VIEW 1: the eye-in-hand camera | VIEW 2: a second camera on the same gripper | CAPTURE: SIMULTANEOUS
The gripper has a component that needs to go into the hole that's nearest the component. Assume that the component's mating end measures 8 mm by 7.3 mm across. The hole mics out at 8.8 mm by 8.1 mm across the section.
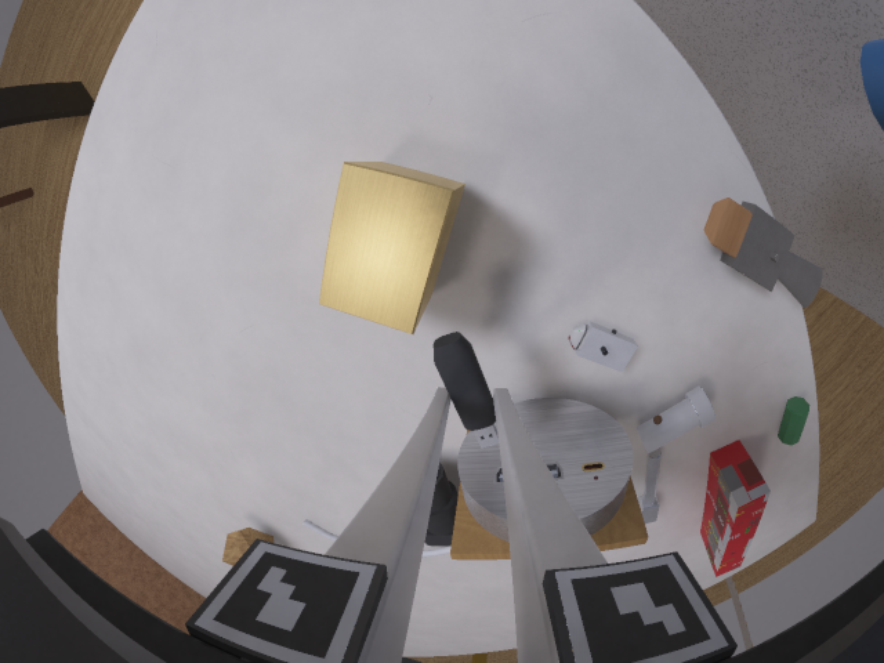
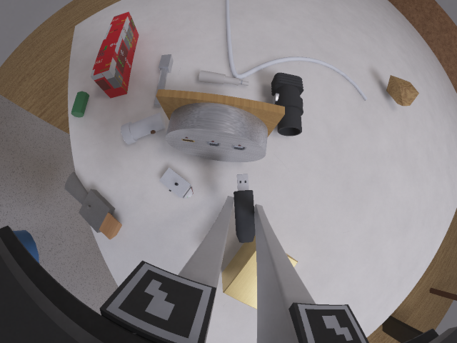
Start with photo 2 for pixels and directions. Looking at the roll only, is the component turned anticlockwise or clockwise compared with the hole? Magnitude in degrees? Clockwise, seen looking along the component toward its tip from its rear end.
Anticlockwise, 4°
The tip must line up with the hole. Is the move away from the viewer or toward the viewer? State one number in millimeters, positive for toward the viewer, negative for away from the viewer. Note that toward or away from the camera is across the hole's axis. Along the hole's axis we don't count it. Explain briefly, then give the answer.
Photo 2: tip at (242, 174), hole at (238, 148)
Photo 1: tip at (490, 440), hole at (506, 474)
Let g be the gap along the axis, d the offset away from photo 2's camera, and s the offset to the right in photo 2
s ≈ 5.3 mm
In photo 2 it looks 19.4 mm out along the axis: 0.95 g + 0.3 d - 0.01 s = 19.4
In photo 1 it looks 15.1 mm out along the axis: 0.66 g + 0.75 d - 0.01 s = 15.1
Solving: g = 19.5 mm, d = 3.0 mm
=> 3.0
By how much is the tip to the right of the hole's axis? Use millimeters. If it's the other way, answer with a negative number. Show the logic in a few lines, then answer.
Tip at (242, 174), hole at (238, 148)
Gap along the axis ≈ 19.3 mm
Pushed straight in, it lands at (245, 150)
Its miss has a component of 7.0 px to the right
Scale that way ≈ 1.32 px/mm
Offset = 7.0 / 1.32 = 5.3 mm
=> 5.3
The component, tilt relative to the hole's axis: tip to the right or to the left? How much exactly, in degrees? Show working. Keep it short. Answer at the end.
Tip at (242, 174)
30 mm back along its center line: (244, 215)
If it were straight, that would be at (236, 215)
The difference has a component of 8.2 px to the right
At about 1.37 px/mm, that's 8.2 / 1.37 = 6.0 mm
Its rear end leans asin(6.0 / 30) = 12° that way, so its tip points to the left
=> Left, 12°
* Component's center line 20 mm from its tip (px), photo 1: (474, 404)
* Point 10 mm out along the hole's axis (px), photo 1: (505, 459)
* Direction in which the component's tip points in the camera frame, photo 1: [0.37, 0.85, 0.37]
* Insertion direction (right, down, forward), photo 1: [0.18, 0.89, 0.42]
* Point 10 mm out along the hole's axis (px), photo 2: (236, 160)
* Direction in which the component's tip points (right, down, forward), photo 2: [-0.06, -0.98, 0.17]
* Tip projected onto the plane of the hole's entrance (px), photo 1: (494, 470)
